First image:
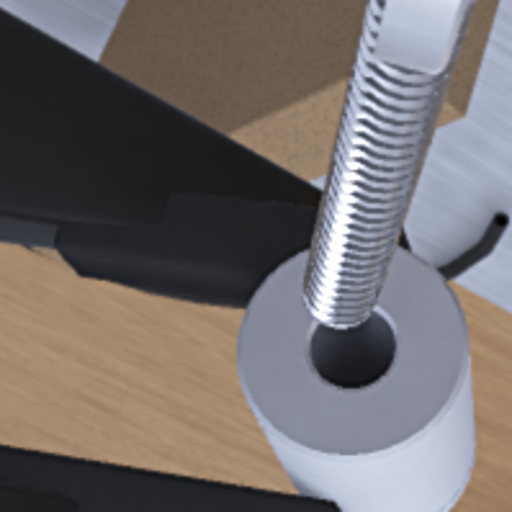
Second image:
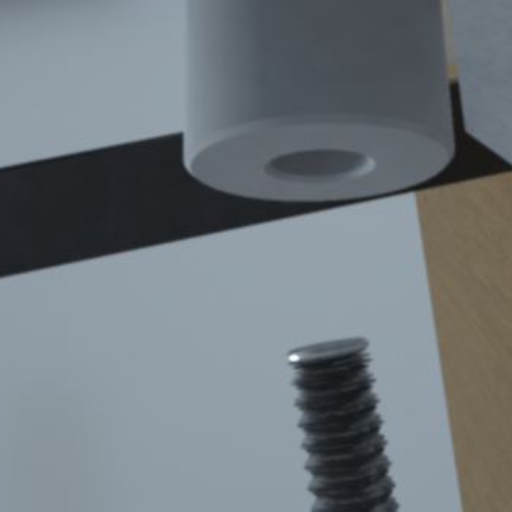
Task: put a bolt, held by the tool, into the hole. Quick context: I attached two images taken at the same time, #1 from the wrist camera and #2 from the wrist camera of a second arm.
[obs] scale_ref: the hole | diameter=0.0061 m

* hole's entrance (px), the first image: x=352, y=345
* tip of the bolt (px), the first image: x=339, y=294
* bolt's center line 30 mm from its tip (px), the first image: x=415, y=23
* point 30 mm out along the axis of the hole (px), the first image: x=301, y=168
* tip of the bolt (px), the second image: x=326, y=344
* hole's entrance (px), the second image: x=319, y=167
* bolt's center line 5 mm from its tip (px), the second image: x=342, y=434
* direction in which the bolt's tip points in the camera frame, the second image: [-0.17, -0.97, 0.15]
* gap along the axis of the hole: 10.6 mm
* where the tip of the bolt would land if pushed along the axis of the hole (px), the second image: x=319, y=167
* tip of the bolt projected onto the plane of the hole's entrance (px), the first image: x=354, y=345

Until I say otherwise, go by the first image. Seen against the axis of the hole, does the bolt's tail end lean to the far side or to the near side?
far side

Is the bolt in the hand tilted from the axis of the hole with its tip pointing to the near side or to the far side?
near side

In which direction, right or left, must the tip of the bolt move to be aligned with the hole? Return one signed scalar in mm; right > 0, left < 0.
-0.1

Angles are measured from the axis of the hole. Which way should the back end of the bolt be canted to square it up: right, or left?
It should be canted left.

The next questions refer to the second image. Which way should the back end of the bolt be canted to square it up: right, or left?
It should be canted left.

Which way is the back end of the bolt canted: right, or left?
It's canted right.
